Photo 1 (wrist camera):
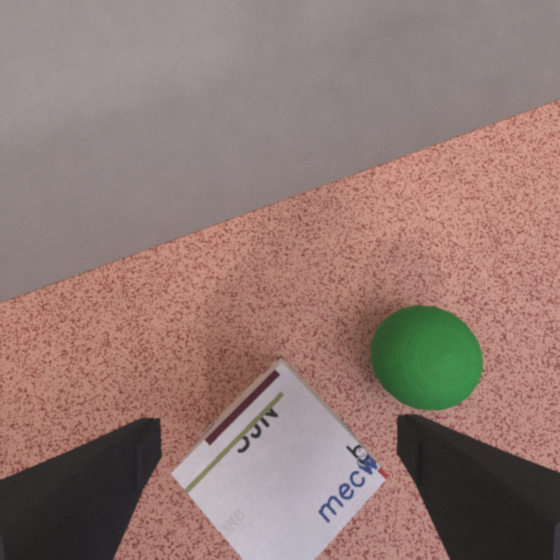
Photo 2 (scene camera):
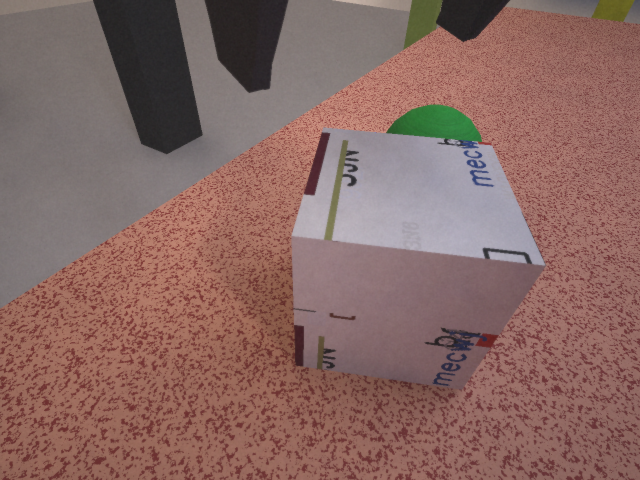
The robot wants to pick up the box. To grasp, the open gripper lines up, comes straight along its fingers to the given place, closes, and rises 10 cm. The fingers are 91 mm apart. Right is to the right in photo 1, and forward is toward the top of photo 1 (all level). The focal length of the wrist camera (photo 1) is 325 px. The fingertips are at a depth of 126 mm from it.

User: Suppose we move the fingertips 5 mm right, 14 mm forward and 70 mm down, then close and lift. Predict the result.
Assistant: It slips out as the fingers close.

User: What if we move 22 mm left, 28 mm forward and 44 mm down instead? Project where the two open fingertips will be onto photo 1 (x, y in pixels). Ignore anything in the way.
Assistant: (153, 357) and (323, 354)

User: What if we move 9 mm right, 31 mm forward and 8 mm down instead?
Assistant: (192, 355) and (405, 352)
